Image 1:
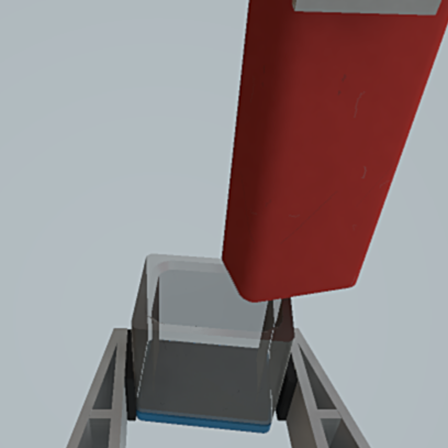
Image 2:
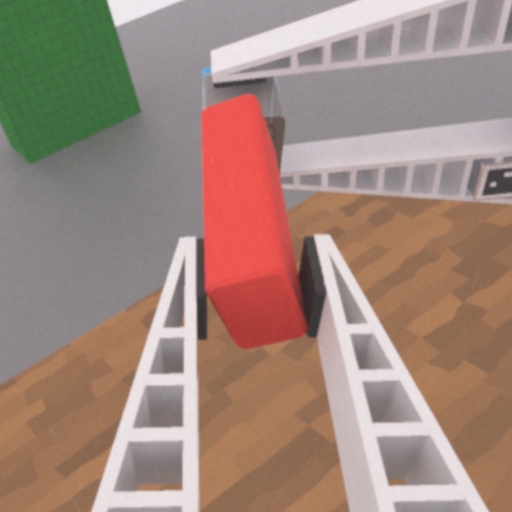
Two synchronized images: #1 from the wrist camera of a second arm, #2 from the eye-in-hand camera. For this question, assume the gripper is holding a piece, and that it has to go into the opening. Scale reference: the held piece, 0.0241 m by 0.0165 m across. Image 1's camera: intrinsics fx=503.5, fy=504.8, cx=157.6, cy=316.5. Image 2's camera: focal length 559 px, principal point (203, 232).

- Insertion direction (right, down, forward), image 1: [0.00, 0.72, 0.69]
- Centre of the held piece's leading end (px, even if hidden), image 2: (239, 133)
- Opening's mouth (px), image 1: (214, 293)
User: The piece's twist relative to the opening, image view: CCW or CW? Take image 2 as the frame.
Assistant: CCW
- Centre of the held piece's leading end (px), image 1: (286, 272)
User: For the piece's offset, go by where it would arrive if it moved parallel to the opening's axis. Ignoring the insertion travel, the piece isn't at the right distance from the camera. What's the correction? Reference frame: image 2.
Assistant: Move it farther from the camera.
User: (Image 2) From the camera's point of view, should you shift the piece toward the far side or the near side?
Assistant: The far side
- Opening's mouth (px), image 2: (242, 160)
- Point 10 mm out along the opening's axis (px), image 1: (217, 255)
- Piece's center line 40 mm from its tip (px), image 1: (333, 60)
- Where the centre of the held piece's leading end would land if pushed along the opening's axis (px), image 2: (238, 122)
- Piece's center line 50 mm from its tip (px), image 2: (252, 257)
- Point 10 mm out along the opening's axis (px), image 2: (245, 180)
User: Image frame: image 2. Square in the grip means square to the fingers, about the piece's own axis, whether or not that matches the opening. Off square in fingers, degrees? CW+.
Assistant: -20°
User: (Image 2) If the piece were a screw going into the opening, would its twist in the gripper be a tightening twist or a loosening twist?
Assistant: It would be a loosening twist of 20 degrees.
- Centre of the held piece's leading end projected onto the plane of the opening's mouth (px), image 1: (281, 292)
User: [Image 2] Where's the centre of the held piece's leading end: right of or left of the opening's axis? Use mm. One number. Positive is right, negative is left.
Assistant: -0.2
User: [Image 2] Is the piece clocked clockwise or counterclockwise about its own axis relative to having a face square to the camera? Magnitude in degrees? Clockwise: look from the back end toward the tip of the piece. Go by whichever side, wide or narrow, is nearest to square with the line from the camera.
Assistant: Counterclockwise, 12°
